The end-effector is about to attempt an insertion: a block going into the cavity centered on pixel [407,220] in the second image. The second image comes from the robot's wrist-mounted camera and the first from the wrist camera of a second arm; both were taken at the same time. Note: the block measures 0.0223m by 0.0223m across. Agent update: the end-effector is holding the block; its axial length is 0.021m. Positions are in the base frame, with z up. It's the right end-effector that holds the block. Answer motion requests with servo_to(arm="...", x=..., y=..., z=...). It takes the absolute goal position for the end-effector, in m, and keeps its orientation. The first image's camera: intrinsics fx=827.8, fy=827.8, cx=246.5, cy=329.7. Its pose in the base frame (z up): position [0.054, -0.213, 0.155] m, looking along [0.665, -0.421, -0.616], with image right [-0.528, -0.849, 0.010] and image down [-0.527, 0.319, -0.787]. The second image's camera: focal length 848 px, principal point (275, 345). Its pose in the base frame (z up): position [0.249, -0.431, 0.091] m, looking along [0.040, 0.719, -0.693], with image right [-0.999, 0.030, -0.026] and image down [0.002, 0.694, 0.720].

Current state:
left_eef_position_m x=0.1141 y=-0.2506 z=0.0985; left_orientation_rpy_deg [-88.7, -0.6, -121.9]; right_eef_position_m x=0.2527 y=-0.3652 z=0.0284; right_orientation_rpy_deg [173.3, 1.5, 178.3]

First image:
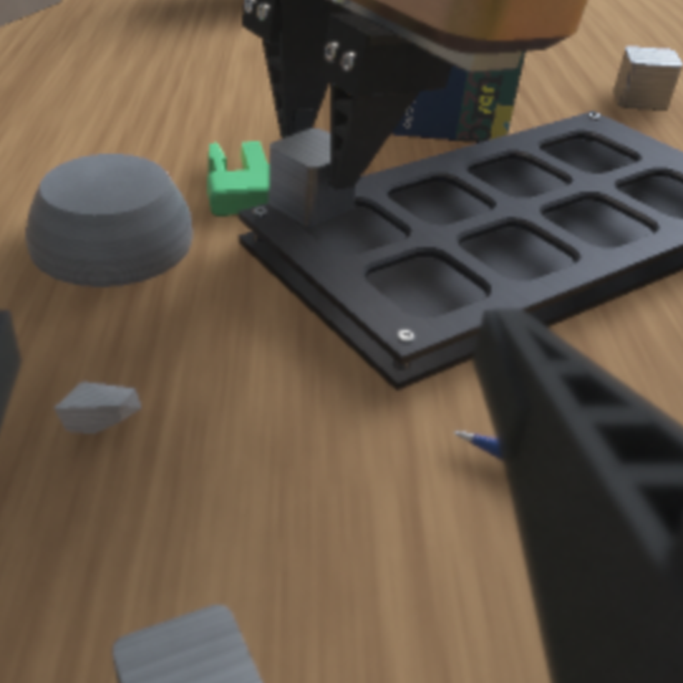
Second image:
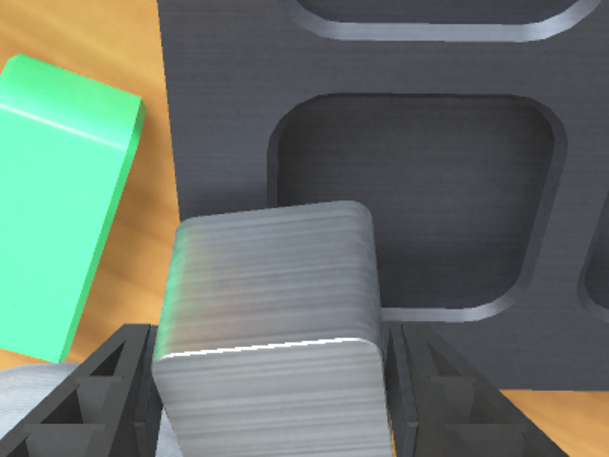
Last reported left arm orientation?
[-88.7, -0.6, -121.9]
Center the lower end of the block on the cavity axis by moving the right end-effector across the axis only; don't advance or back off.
servo_to(arm="right", x=0.2384, y=-0.3724, z=0.0284)
